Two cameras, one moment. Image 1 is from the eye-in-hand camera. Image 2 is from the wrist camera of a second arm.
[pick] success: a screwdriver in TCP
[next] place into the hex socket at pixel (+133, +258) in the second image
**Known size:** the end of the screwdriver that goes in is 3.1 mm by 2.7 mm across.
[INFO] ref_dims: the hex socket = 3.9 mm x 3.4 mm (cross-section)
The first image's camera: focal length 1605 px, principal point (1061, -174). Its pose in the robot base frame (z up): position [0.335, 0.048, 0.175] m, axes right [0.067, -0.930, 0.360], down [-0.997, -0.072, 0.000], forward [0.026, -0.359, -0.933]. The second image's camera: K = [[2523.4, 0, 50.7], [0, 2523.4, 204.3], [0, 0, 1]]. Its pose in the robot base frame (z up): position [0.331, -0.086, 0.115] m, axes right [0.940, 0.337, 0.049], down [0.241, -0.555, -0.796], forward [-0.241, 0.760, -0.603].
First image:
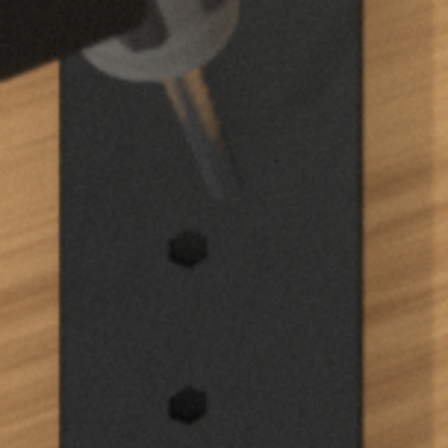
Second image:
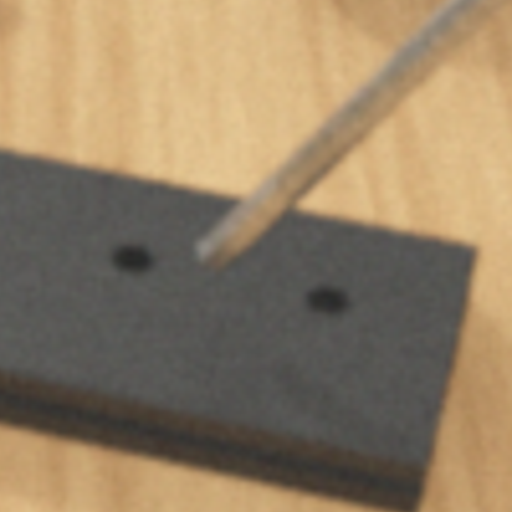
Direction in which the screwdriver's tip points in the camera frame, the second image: [-0.56, 0.59, 0.59]
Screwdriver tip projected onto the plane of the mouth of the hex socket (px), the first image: (233, 177)

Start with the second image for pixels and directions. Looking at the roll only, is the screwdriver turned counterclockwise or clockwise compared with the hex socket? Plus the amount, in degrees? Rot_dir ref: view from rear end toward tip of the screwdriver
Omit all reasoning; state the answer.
0.0°
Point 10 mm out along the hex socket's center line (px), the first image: (173, 274)
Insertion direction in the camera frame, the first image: [-0.36, 0.00, 0.93]
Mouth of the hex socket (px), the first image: (188, 249)
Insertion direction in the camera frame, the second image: [-0.05, 0.80, 0.60]
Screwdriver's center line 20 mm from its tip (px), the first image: (197, 112)
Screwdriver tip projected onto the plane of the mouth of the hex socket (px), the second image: (206, 306)
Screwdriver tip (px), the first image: (227, 187)
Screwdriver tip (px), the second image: (211, 258)
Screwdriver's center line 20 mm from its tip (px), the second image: (372, 102)
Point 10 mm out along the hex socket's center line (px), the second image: (141, 158)

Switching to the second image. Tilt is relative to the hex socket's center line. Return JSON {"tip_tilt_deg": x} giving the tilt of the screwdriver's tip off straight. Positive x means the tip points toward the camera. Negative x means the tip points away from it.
{"tip_tilt_deg": -4.2}

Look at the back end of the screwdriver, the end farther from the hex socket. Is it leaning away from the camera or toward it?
Toward it
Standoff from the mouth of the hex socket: 4.9 mm

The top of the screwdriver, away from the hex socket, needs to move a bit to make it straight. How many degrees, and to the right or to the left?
31.6° to the left

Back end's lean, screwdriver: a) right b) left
a

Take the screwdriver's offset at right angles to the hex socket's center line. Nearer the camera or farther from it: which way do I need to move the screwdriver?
Farther from it.

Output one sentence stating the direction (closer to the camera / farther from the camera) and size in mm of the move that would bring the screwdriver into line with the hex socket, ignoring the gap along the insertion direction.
Move it 5.3 mm farther from the camera.
